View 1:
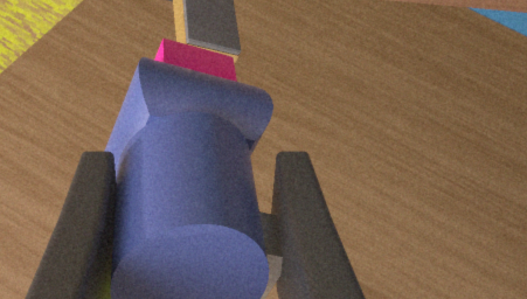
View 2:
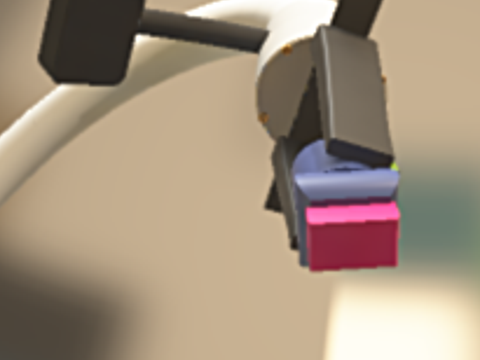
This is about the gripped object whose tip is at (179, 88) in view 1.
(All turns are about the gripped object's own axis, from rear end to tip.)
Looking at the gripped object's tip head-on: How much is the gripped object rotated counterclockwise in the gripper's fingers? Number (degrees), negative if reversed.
20.0

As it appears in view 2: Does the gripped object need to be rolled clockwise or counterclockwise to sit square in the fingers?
clockwise
